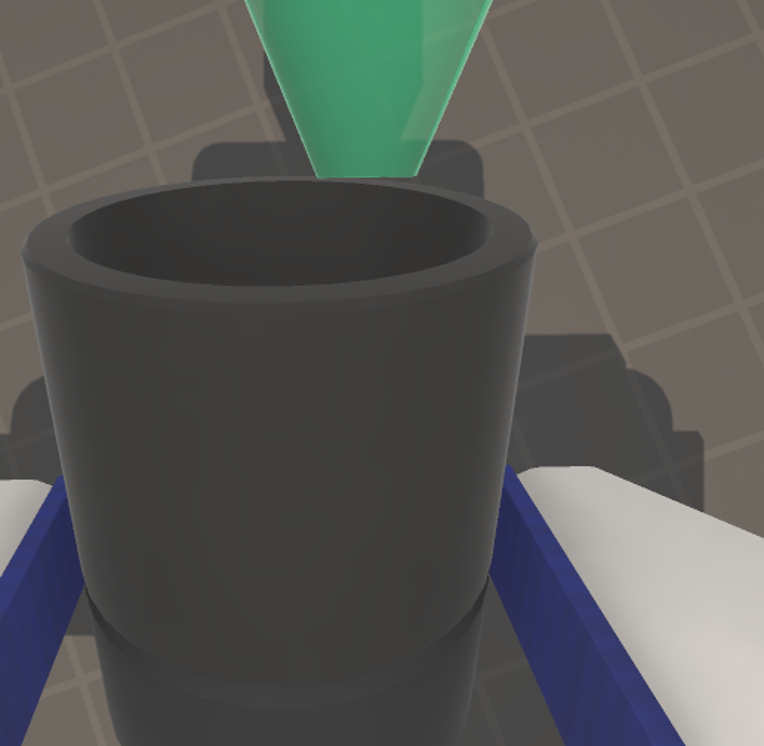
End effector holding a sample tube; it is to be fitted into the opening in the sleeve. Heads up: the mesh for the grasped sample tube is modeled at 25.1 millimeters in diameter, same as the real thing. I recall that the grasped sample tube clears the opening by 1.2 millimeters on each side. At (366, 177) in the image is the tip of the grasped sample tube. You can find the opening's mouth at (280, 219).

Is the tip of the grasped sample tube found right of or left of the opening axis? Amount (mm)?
right, 5.6 mm

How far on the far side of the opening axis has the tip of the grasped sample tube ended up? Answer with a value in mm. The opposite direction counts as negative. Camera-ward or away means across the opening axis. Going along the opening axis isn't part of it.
-0.5

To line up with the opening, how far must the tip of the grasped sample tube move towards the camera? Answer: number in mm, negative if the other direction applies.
-0.5

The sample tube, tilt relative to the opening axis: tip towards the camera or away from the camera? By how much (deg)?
towards, 9.8°
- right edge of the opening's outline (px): (487, 218)
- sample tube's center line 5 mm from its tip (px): (367, 93)
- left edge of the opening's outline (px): (77, 220)
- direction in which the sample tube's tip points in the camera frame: [0.02, 0.96, 0.28]
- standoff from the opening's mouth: 2.8 mm
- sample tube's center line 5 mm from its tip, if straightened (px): (368, 92)
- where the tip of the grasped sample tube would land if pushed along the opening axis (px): (364, 221)
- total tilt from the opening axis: 9.9°
